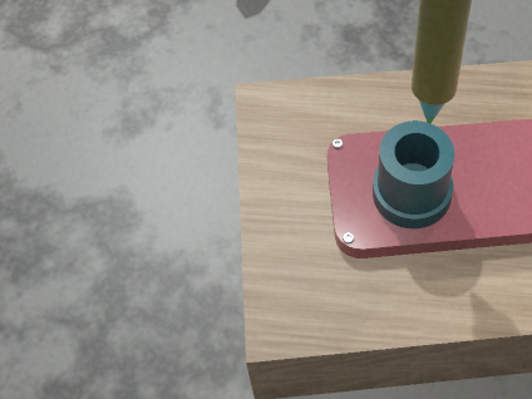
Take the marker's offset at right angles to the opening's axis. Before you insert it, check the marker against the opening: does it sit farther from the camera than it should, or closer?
Farther
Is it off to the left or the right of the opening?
right
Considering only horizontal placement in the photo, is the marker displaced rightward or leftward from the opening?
It's displaced rightward.
